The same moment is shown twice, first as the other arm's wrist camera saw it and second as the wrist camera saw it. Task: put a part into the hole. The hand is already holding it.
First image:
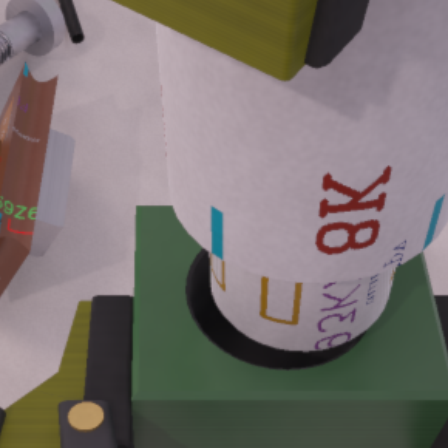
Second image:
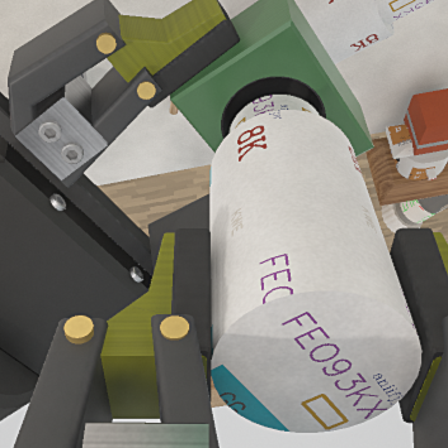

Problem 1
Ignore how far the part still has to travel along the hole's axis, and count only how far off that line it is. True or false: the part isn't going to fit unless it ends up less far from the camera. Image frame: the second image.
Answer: True

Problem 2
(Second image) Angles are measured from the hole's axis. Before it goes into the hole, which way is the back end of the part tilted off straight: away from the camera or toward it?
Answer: The back end is tilted 5° toward the camera.
